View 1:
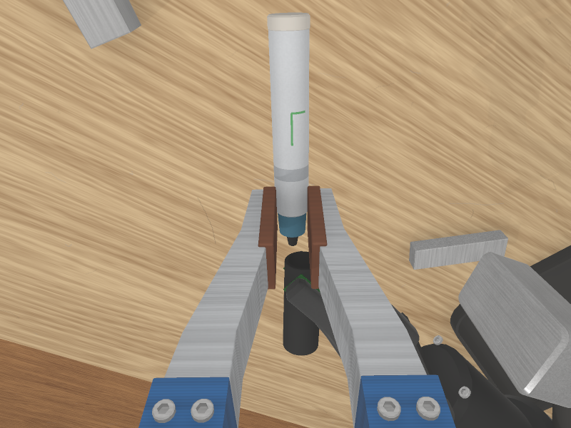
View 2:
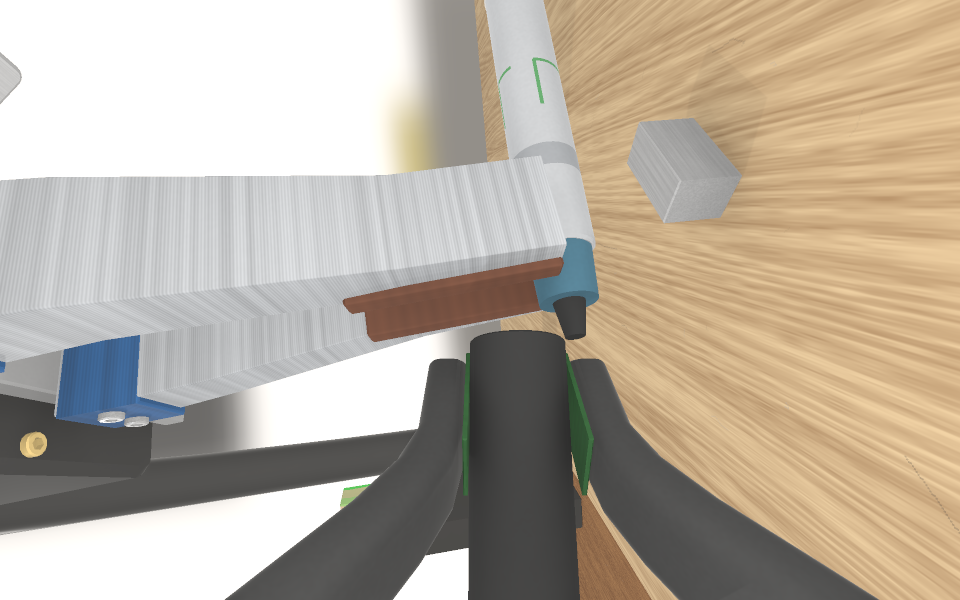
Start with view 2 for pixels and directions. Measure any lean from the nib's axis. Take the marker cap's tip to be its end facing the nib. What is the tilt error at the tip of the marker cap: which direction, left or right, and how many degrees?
Right, 6°
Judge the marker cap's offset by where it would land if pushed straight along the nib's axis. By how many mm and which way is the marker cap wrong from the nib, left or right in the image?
10.3 mm left
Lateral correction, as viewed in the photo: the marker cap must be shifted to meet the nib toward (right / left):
Right
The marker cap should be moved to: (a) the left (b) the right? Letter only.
b
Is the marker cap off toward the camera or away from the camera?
toward the camera
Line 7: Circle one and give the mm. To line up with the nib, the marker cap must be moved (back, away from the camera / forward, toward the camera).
Back, away from the camera, 6.4 mm
